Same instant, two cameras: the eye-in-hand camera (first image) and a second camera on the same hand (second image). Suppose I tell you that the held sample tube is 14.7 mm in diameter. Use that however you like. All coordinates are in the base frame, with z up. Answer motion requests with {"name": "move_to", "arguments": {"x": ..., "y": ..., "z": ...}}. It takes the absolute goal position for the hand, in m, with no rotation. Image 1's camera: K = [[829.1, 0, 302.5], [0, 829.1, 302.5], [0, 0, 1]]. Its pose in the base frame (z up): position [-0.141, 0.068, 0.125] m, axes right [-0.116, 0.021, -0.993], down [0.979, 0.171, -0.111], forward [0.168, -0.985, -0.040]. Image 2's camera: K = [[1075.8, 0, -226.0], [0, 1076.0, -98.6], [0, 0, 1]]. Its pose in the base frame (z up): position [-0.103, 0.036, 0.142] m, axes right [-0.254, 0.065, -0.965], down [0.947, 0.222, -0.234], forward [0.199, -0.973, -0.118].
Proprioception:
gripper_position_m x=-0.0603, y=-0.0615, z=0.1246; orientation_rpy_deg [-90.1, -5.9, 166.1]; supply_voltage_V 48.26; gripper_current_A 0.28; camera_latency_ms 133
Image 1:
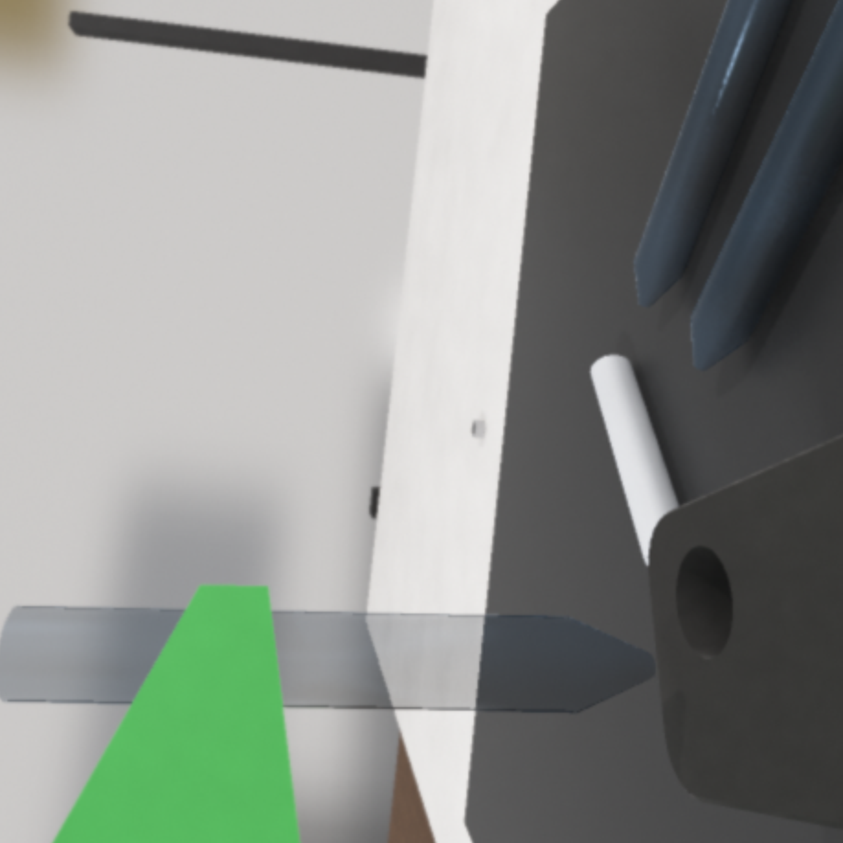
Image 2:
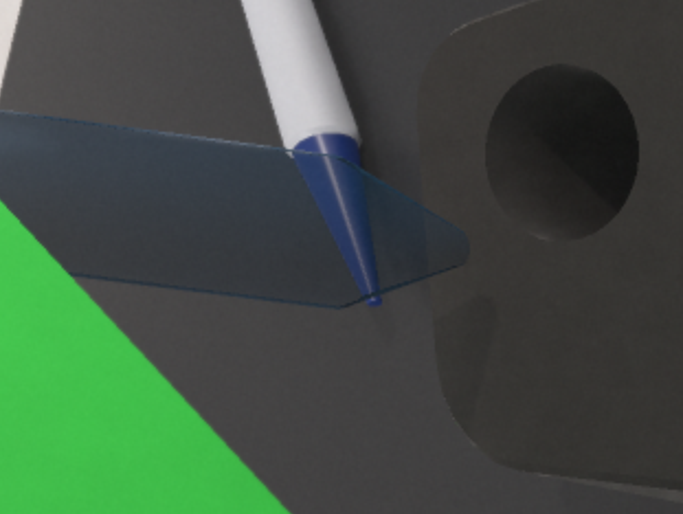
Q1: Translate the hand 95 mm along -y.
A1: {"name": "move_to", "arguments": {"x": -0.0603, "y": -0.1565, "z": 0.1246}}
